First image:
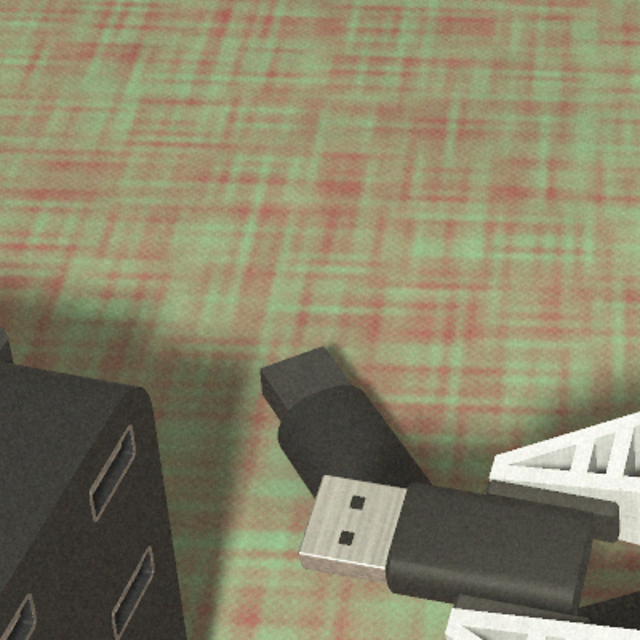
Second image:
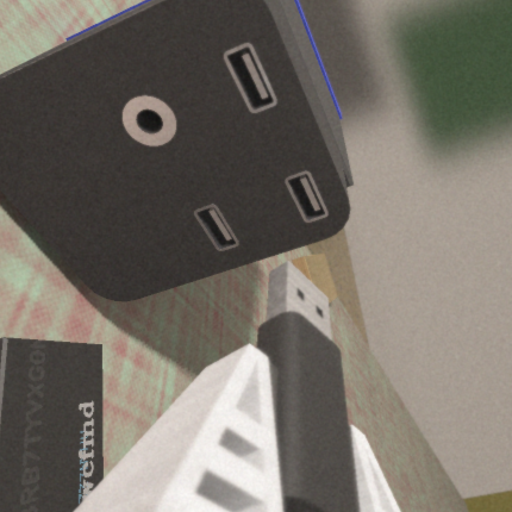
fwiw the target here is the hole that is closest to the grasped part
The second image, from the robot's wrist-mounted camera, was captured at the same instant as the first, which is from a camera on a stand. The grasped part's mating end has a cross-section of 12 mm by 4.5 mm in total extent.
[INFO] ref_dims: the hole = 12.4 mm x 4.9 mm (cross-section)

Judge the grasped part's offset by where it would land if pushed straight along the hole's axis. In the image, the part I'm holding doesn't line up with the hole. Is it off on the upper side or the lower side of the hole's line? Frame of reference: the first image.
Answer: lower
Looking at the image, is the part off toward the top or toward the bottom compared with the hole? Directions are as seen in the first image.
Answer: It's off toward the bottom of the image.
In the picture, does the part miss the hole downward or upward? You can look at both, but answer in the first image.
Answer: It misses downward in the picture.
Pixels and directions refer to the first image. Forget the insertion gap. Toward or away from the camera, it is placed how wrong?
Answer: Too far away from the camera
